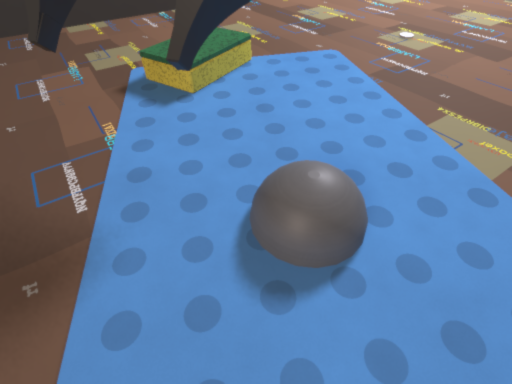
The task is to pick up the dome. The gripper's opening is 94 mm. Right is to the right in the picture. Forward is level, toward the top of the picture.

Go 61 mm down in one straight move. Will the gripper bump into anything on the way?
No
